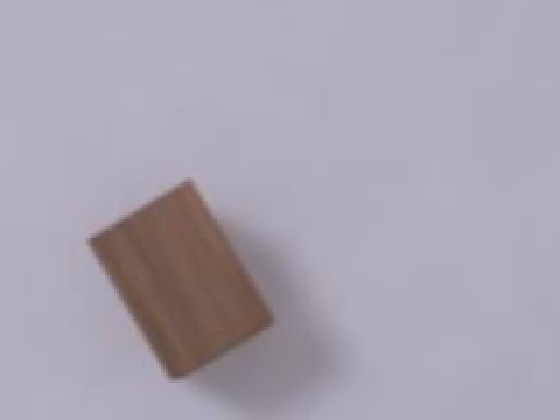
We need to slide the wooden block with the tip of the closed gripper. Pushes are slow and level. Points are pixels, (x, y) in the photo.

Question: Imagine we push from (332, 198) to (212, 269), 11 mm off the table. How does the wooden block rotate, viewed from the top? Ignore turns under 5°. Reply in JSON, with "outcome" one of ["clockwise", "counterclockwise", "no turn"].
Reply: {"outcome": "no turn"}
